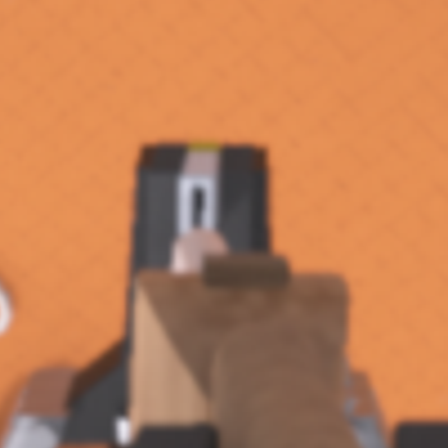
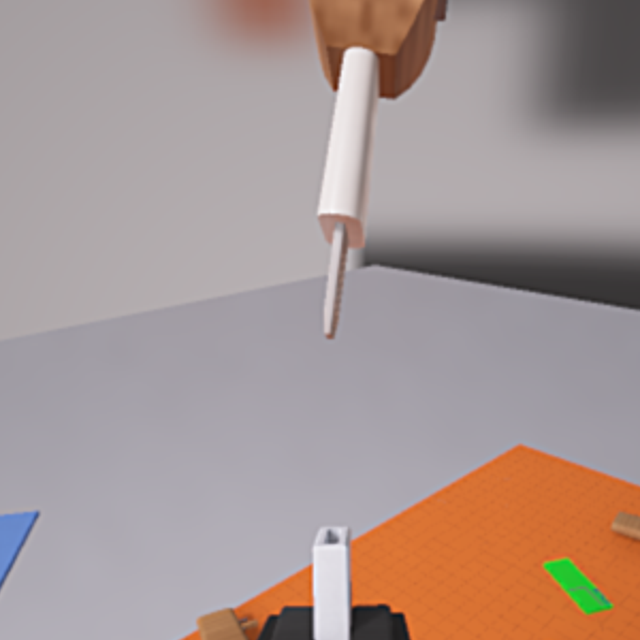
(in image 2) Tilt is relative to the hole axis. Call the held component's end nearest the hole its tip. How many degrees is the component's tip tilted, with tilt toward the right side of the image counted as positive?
-8°
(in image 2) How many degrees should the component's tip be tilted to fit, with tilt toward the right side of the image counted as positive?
8°
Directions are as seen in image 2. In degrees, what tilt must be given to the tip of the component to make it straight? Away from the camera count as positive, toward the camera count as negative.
+3°
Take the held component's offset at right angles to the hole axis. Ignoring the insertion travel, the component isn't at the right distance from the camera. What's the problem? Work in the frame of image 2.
It's too far from the camera.
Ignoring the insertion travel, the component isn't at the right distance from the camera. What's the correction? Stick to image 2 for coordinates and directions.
Bring it closer to the camera.
